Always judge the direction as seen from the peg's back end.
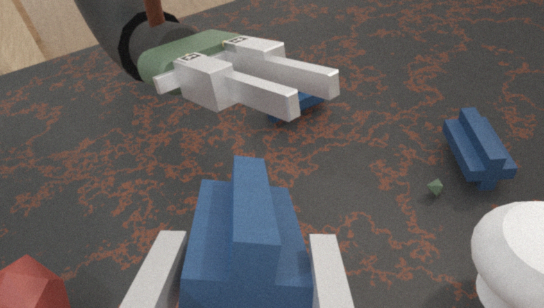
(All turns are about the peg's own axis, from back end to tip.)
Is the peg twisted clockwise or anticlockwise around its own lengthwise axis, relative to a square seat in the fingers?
Clockwise
